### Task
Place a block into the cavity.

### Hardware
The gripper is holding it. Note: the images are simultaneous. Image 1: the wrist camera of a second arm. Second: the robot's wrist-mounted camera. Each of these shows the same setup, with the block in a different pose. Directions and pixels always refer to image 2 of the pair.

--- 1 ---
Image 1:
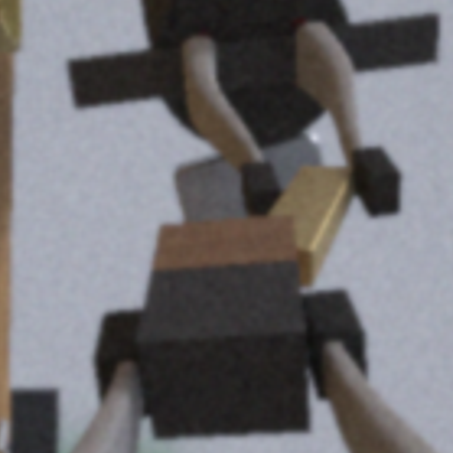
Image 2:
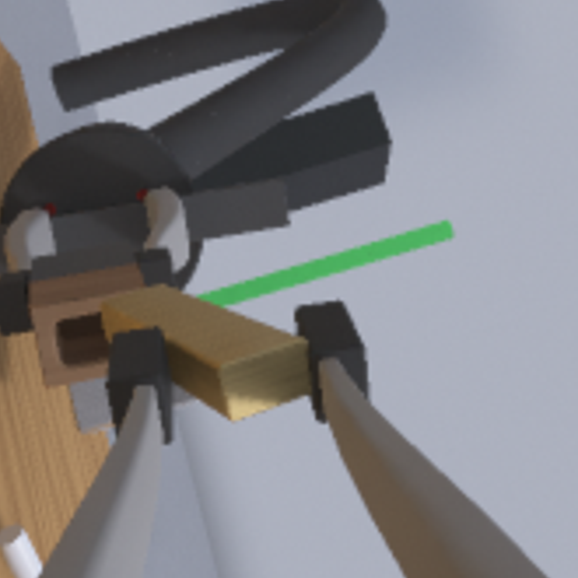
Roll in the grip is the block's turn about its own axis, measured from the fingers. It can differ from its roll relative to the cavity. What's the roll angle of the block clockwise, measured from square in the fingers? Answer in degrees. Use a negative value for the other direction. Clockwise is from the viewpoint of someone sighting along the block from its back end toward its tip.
-2

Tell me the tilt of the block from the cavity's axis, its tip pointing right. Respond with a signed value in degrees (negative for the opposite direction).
-15

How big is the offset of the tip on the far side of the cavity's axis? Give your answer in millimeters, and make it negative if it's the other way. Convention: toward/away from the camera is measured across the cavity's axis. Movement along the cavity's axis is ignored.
-7.4

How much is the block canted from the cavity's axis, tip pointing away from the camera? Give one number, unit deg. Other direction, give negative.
6

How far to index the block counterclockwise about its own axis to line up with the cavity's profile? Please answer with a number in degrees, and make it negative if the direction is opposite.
-1

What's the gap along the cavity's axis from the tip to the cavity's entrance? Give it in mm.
10.0 mm

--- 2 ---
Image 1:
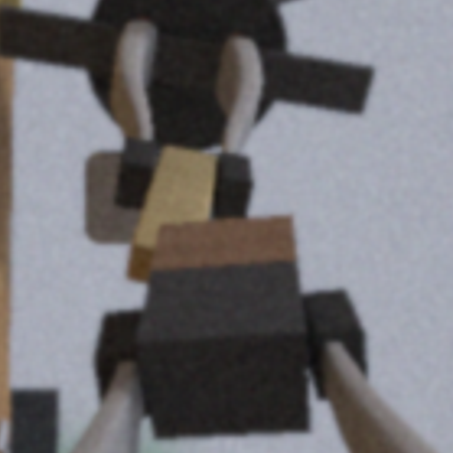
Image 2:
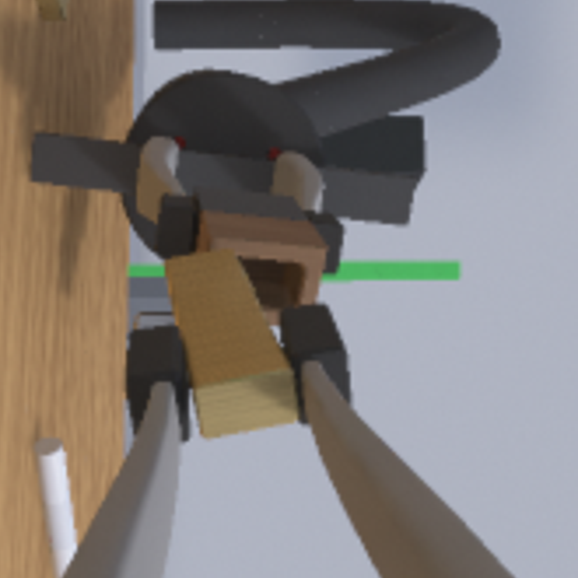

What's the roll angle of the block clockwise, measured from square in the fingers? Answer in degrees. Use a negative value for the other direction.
0

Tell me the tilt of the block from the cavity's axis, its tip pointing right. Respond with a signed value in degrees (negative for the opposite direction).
-2

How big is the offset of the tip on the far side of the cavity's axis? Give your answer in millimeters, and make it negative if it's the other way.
-8.1

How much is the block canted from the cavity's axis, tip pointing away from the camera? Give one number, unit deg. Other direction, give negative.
1

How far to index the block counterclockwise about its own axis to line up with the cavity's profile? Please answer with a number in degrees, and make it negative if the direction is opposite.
-16

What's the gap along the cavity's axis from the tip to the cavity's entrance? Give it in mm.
3.1 mm

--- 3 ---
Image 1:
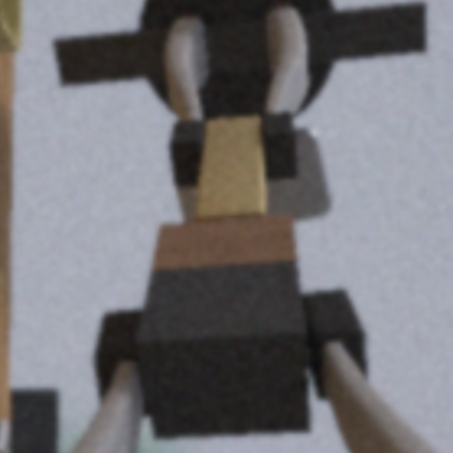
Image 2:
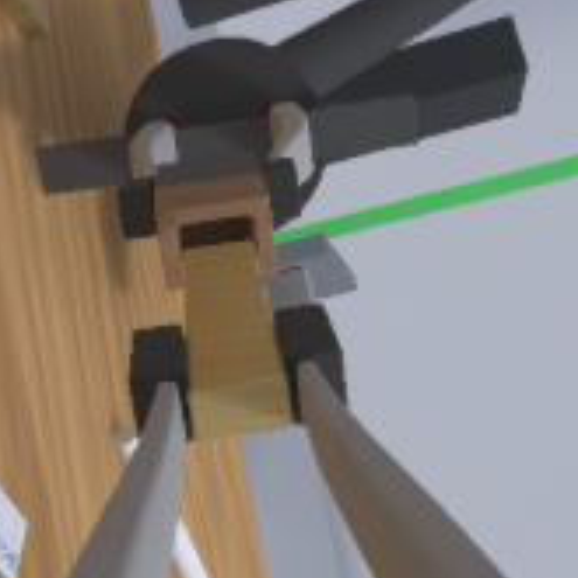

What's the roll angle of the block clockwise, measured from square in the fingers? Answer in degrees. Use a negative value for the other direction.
0

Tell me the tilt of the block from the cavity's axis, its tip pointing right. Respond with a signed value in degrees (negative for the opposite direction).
0

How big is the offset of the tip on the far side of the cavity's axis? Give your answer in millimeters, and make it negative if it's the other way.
0.0

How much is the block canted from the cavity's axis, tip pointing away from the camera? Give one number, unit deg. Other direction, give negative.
0

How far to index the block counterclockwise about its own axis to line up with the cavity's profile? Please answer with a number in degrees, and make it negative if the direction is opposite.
0

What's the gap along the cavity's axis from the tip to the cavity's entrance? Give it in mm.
12.0 mm
